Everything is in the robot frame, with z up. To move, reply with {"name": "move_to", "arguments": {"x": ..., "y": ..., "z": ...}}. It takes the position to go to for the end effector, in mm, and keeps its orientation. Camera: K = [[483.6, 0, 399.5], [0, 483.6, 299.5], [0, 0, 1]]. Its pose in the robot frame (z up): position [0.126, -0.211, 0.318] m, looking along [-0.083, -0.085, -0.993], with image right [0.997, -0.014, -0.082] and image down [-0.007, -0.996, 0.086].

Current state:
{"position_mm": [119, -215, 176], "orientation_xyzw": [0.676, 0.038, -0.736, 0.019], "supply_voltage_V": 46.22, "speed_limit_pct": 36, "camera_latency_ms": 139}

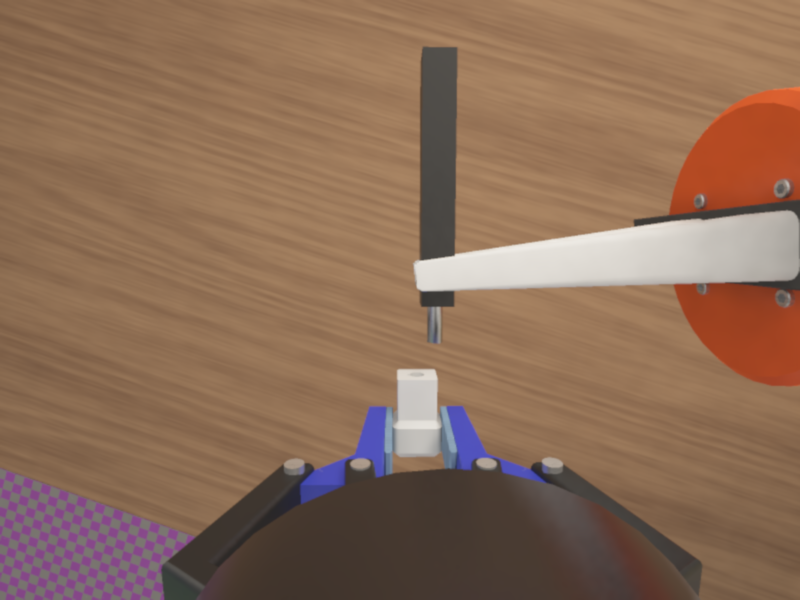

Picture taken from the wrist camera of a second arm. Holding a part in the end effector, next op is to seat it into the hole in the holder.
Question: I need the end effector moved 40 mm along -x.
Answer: {"name": "move_to", "arguments": {"x": 79, "y": -215, "z": 176}}
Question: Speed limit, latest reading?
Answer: 36%
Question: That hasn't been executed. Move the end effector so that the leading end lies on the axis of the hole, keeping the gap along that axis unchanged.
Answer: {"name": "move_to", "arguments": {"x": 113, "y": -215, "z": 176}}
